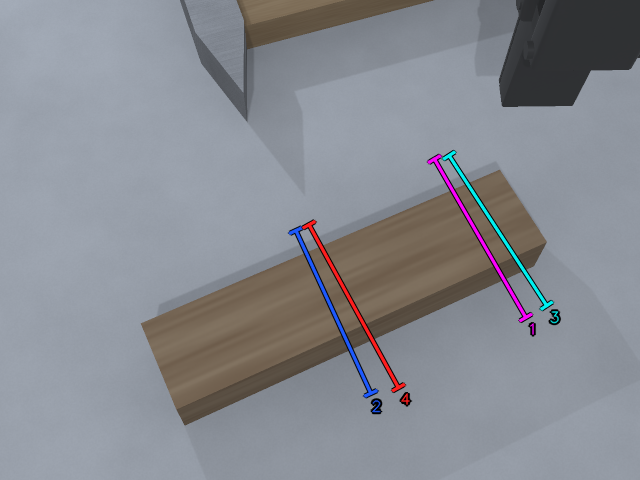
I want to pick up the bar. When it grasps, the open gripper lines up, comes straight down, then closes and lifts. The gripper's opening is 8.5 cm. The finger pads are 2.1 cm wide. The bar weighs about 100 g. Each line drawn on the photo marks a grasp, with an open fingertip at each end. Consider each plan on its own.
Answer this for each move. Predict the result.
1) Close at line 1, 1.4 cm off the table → It's held firmly, and lifts cleanly.
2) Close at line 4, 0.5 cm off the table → It's held firmly, and lifts cleanly.
